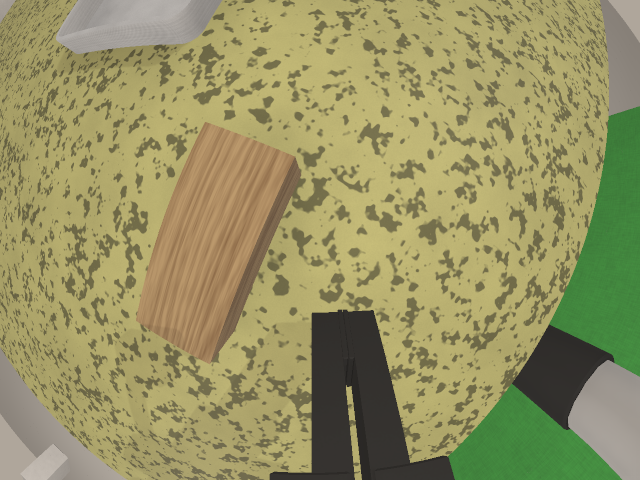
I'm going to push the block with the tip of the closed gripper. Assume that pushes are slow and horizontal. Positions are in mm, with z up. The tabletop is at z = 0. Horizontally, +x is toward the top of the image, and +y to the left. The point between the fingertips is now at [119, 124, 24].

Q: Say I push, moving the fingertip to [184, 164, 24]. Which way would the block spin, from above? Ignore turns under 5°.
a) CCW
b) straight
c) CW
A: a
